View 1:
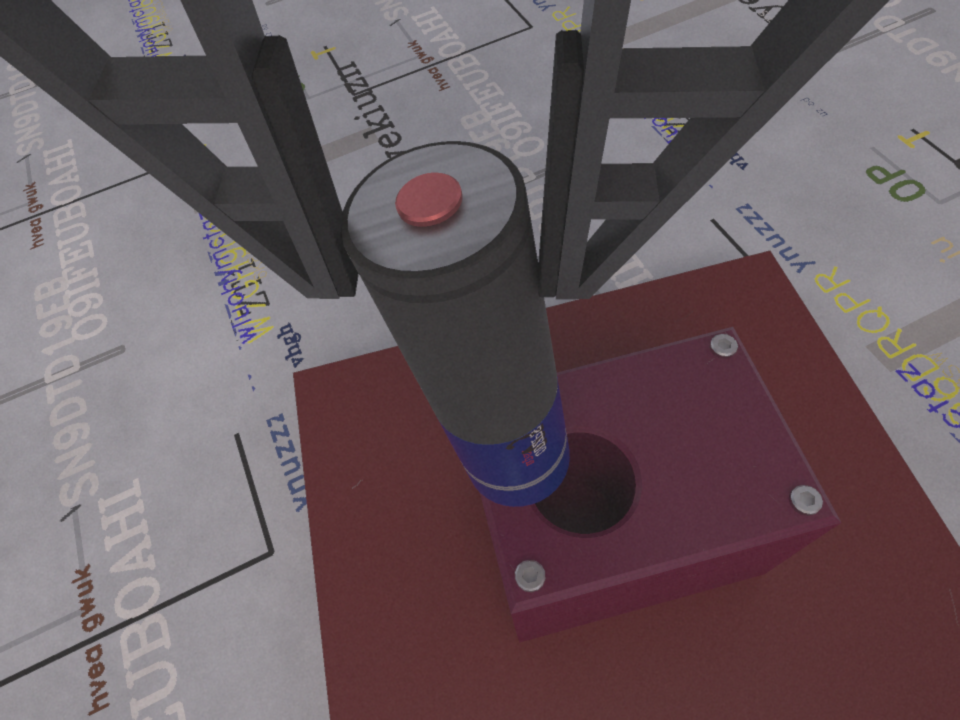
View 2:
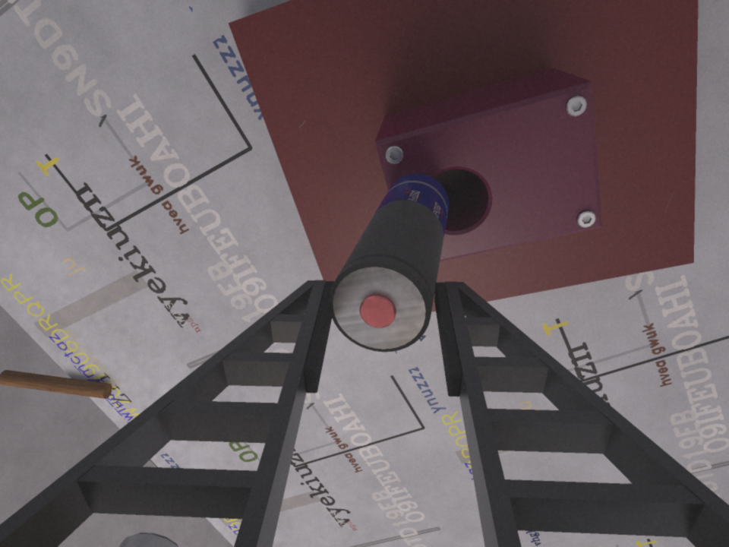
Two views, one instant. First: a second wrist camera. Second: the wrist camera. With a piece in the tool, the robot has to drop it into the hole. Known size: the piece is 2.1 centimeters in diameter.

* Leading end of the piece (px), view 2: (416, 204)
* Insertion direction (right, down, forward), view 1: [0.09, 0.49, 0.86]
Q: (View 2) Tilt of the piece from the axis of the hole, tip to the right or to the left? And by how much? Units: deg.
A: 5.6° right
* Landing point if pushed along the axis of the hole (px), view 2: (416, 196)
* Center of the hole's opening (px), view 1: (582, 479)
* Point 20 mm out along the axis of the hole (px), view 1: (588, 442)
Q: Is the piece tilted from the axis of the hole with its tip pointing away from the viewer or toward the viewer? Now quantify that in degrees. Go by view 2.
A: 2.6° away
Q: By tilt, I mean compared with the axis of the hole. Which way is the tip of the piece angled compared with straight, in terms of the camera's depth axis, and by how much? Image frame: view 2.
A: Away from the camera, 2.6°
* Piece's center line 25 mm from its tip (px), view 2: (407, 231)
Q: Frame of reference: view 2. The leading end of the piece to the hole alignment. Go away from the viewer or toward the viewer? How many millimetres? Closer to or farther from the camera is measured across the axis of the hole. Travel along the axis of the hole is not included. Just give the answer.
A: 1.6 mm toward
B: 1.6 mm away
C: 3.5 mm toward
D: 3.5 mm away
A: D
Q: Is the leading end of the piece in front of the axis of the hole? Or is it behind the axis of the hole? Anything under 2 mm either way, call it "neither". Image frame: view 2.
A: In front
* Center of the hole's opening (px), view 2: (455, 202)
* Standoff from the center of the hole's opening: 8.4 mm
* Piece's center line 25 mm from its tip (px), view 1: (497, 398)
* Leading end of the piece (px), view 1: (517, 457)
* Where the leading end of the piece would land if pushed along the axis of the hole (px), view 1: (518, 471)
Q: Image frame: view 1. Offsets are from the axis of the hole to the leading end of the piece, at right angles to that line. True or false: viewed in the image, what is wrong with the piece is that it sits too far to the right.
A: False
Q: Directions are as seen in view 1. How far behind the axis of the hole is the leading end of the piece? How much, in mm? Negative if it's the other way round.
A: 0.9
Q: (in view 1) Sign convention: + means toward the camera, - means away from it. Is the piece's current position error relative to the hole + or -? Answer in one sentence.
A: The error is -.
